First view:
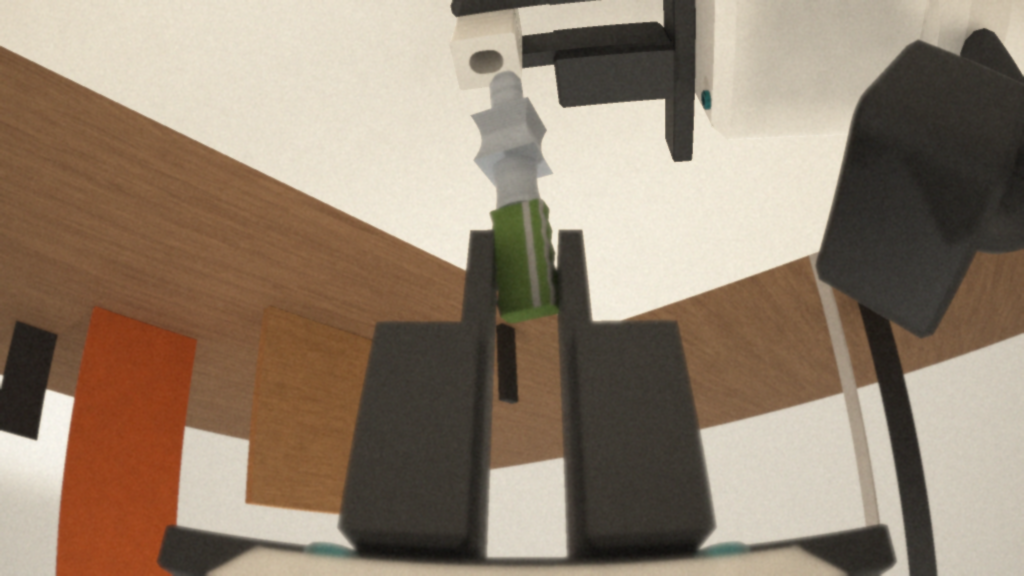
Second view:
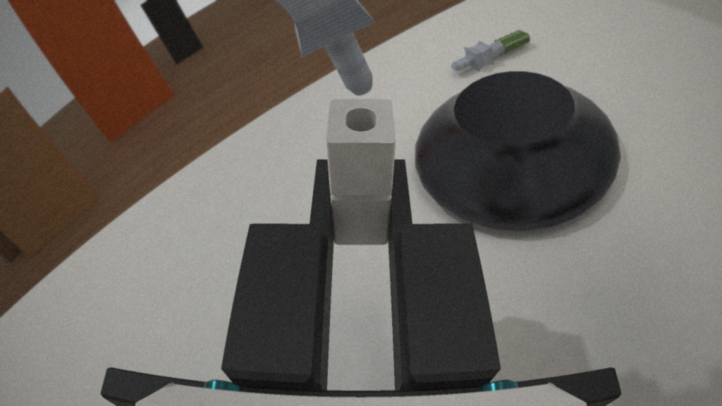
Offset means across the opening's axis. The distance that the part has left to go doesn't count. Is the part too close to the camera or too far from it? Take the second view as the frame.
Too close
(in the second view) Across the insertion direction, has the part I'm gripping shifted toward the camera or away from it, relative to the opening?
It has shifted toward the camera.
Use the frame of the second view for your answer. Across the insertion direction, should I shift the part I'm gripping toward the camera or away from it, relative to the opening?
I should shift it away from the camera.
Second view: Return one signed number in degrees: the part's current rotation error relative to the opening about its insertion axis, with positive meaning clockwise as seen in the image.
-13
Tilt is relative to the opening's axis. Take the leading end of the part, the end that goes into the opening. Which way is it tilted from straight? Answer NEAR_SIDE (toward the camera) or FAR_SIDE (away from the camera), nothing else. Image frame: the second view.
FAR_SIDE
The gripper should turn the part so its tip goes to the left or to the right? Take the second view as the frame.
So the tip goes to the left.
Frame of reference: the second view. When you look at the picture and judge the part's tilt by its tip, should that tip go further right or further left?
The tip should go further left.
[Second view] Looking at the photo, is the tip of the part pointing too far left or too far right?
It's pointing too far right.
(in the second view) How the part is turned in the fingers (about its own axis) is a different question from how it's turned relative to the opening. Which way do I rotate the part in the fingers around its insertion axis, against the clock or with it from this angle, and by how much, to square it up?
With the clock, 20°
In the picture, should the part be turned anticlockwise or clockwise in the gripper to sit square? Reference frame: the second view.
clockwise
